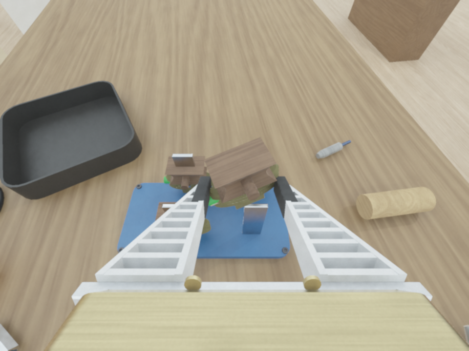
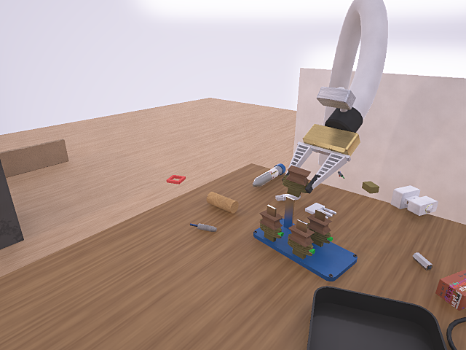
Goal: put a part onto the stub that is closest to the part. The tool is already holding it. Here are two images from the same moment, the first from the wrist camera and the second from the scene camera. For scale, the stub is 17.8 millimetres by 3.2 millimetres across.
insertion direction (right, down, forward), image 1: [0.00, 0.55, 0.83]
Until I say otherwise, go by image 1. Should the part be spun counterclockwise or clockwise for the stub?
Clockwise
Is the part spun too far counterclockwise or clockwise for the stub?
Counterclockwise
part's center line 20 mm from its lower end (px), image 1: (245, 186)
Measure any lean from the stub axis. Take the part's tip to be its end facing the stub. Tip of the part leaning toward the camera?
No
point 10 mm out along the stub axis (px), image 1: (257, 199)
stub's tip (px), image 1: (256, 205)
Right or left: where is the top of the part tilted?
left
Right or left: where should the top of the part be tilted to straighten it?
right
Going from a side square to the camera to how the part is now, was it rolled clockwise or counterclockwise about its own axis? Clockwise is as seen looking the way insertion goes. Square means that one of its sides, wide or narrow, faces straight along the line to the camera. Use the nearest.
counterclockwise
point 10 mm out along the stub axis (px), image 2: (290, 192)
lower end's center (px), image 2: (293, 194)
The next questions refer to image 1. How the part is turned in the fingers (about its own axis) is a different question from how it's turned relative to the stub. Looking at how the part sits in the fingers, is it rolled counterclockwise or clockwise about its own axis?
counterclockwise
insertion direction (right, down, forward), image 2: [-0.01, 0.92, 0.39]
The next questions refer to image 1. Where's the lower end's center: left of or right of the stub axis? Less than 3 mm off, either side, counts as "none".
left
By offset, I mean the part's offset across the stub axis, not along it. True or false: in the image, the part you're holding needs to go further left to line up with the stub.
False
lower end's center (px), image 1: (248, 199)
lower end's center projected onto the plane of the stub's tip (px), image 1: (248, 204)
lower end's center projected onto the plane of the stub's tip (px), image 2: (293, 198)
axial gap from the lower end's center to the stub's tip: 8.4 mm
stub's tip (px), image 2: (290, 197)
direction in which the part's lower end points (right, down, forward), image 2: [-0.12, 0.86, 0.49]
